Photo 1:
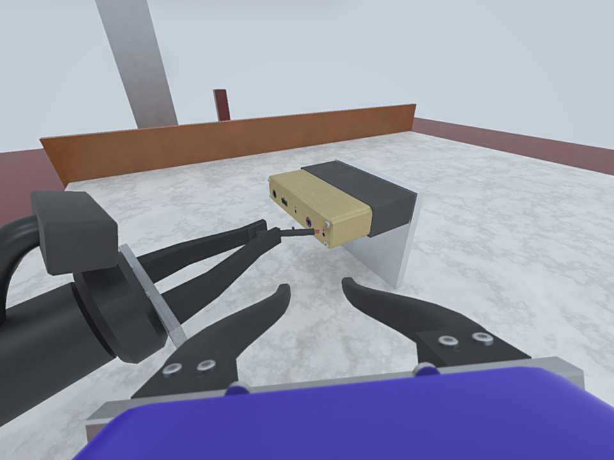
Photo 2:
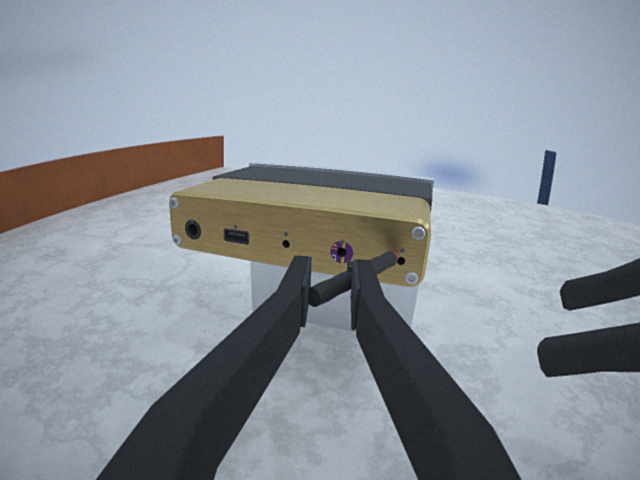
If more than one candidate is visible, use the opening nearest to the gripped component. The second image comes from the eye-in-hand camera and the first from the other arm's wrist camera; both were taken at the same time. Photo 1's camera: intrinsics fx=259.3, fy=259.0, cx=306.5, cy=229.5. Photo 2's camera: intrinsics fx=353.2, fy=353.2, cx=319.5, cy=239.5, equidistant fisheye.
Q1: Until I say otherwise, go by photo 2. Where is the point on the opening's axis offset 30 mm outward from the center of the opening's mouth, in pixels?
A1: (394, 292)
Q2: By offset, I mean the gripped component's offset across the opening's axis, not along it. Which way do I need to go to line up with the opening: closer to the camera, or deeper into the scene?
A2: Deeper into the scene.
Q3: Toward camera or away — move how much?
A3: 2.7 mm away from the camera.
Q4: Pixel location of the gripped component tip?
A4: (394, 256)
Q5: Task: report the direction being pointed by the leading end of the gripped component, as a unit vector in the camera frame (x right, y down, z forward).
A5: [0.61, -0.18, 0.77]
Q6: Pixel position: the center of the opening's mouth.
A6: (400, 260)
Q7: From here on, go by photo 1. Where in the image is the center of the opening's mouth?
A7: (323, 234)
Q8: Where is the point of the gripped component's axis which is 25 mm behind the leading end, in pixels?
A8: (290, 232)
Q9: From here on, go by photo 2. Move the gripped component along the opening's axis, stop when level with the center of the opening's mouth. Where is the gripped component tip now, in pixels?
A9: (395, 253)
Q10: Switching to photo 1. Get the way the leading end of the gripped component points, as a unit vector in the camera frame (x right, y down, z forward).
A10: [0.99, -0.05, 0.16]
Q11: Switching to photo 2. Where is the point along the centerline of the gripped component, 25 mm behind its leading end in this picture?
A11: (363, 272)
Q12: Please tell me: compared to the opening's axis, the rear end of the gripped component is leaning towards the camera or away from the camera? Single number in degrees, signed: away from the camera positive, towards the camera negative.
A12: -1
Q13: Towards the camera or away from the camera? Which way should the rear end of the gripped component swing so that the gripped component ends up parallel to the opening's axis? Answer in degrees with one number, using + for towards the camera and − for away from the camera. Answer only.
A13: -1
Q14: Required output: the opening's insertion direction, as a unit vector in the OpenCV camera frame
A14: [0.28, -0.31, 0.91]
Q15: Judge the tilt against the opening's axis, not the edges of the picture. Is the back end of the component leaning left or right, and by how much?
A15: Left, 22°
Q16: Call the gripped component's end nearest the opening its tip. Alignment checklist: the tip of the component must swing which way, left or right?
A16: left
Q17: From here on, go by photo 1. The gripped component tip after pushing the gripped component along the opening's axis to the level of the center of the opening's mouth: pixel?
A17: (322, 230)
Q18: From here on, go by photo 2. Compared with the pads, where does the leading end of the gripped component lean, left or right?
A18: right
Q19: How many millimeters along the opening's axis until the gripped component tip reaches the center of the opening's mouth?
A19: 3.2 mm
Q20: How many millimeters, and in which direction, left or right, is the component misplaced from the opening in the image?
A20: 2.9 mm, left
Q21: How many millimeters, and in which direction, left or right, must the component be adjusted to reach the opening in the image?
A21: 2.9 mm, right
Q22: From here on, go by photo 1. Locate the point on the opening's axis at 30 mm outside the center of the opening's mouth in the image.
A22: (293, 244)
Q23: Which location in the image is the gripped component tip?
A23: (319, 231)
